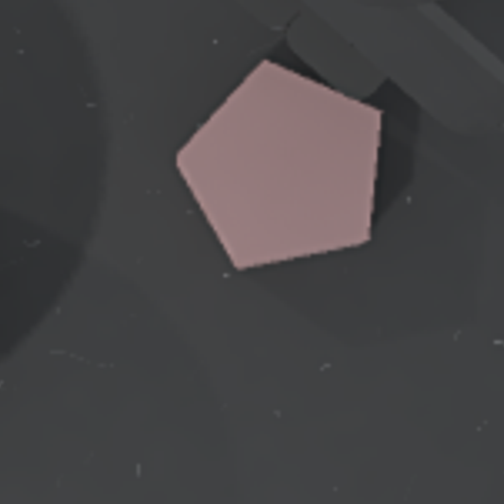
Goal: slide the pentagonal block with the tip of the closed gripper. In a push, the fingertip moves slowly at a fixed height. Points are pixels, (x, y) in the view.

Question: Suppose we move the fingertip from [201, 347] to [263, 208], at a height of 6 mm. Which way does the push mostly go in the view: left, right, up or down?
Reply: up

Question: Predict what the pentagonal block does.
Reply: It slides along with almost no turn.
